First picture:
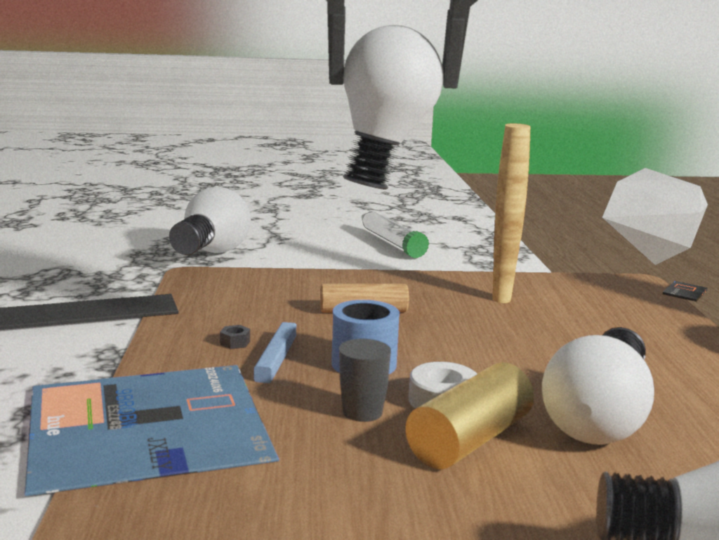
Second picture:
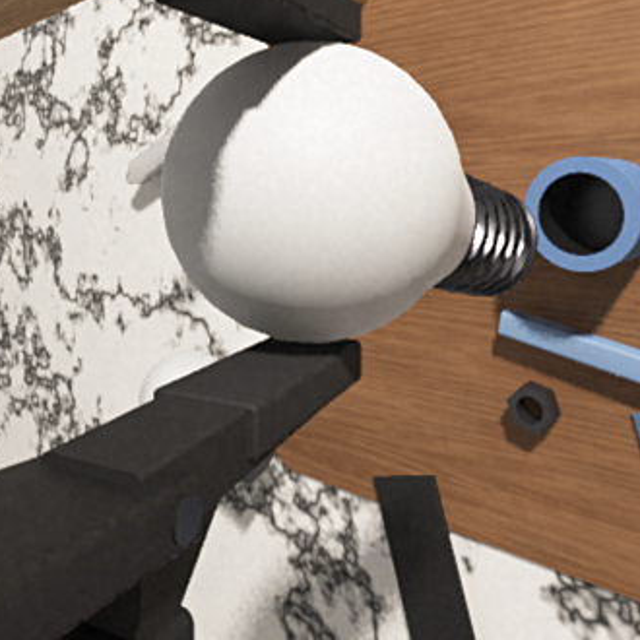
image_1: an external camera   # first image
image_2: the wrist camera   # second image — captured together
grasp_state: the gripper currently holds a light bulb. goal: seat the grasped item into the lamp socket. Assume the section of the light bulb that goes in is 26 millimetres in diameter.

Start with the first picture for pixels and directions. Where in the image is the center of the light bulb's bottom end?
x=365, y=183
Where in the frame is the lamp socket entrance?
x=366, y=311
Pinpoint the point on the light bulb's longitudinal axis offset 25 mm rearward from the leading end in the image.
x=377, y=137
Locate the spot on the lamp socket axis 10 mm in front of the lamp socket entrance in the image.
x=366, y=294
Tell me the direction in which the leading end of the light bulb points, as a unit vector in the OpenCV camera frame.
[-0.25, 0.95, 0.18]
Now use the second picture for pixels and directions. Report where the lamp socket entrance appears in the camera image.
x=579, y=213
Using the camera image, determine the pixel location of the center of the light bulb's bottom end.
x=489, y=242
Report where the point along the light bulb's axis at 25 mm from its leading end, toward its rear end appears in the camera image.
x=423, y=223
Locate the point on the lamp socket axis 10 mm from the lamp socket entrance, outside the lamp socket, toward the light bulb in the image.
x=568, y=215
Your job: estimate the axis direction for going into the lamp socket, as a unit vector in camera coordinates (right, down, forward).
[0.66, 0.00, 0.75]
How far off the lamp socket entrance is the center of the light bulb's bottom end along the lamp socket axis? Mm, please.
73.7 mm
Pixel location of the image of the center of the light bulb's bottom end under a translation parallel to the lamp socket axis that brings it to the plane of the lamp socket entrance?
x=591, y=225
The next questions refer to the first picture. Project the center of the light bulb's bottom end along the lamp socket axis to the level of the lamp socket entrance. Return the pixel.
x=360, y=313
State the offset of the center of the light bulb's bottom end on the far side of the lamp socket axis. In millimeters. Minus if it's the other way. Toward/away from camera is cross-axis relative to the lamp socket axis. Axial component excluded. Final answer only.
-4.0
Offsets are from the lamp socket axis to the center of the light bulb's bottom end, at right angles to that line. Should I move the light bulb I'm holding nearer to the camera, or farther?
I should move it farther.
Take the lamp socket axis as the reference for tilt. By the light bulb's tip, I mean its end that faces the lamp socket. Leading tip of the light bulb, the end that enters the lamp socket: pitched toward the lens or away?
Toward the lens
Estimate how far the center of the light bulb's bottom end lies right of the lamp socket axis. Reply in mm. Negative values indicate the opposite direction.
-3.3
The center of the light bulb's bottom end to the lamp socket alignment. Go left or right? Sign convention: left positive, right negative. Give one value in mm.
-3.3
